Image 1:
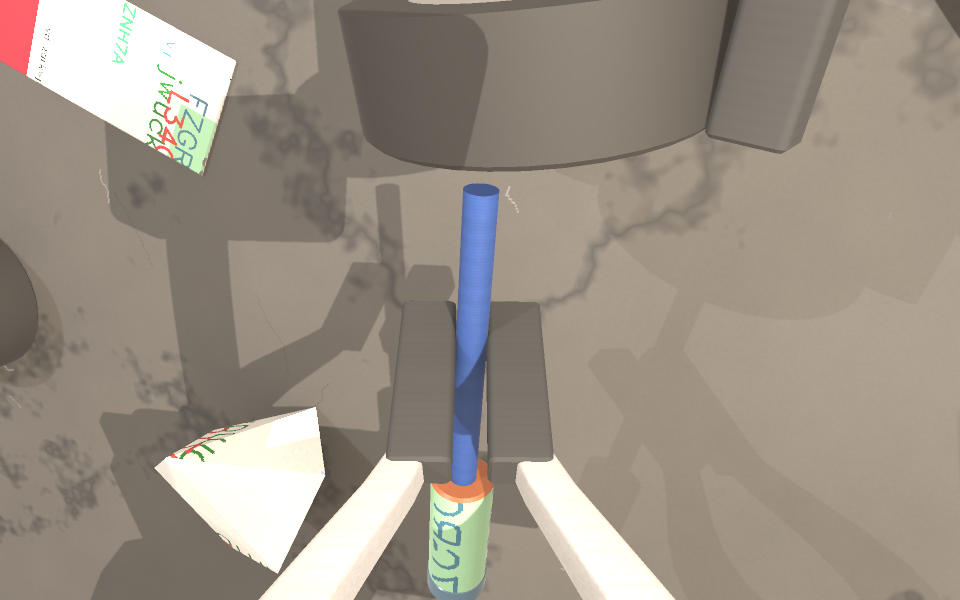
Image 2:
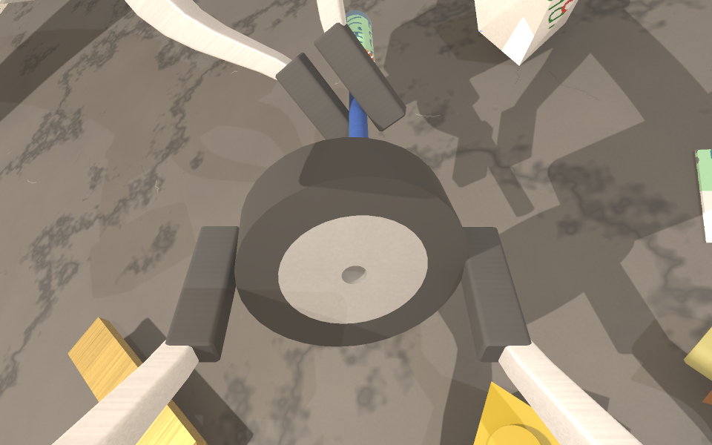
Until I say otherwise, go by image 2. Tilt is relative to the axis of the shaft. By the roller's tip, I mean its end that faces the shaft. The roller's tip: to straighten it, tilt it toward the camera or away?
Toward, by 7°.
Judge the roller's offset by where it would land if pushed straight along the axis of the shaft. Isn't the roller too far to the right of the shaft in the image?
No
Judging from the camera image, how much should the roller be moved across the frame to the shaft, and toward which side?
3.5 mm toward the right
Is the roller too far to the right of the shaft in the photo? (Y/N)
N
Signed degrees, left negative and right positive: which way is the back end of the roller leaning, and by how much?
+7°
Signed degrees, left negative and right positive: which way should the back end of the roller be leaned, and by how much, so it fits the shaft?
-7°
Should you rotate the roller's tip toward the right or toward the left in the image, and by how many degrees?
Toward the right, 7°
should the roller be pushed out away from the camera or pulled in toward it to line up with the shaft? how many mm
pulled in toward the camera, 7.7 mm
